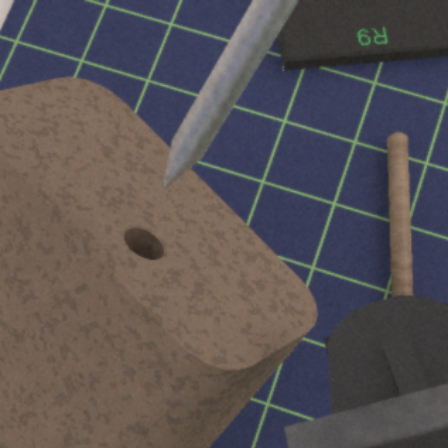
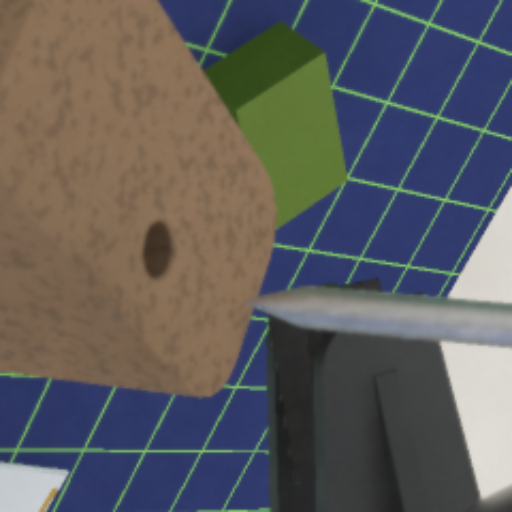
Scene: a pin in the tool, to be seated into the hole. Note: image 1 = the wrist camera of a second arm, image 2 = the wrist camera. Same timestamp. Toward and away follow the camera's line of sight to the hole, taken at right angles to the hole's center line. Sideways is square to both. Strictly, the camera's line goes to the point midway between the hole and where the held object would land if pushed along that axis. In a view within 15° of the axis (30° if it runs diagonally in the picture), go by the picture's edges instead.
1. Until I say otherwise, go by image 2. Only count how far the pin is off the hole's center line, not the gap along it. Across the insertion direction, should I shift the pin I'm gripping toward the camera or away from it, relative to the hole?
I should shift it away from the camera.

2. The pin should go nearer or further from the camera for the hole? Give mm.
Further, 1.9 mm.

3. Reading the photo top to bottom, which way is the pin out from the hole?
Toward the bottom

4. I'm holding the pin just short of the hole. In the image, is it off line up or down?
down
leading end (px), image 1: (164, 187)
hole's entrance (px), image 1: (145, 242)
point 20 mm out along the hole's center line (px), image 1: (213, 130)
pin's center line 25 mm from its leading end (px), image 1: (265, 18)
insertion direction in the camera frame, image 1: [-0.38, 0.58, 0.72]
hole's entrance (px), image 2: (159, 250)
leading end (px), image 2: (249, 301)
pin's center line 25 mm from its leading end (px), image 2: (480, 322)
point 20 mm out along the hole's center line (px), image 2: (327, 262)
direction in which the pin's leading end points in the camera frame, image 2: [-0.88, -0.11, 0.46]
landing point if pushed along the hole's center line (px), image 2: (147, 292)
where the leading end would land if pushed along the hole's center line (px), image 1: (124, 253)
